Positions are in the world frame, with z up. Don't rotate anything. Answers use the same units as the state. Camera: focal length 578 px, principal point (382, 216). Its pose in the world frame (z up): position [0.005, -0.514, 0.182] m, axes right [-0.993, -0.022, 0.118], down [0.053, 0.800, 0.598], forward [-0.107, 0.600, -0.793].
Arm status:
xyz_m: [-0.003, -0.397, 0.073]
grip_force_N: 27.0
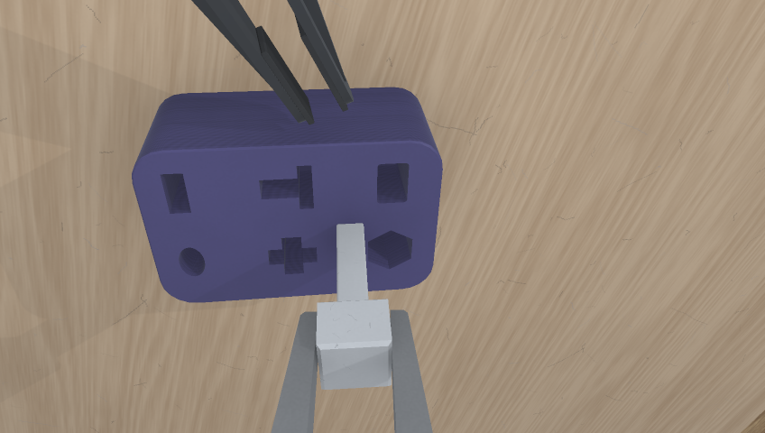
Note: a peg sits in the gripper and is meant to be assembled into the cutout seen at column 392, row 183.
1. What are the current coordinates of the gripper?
[-0.003, -0.397, 0.073]
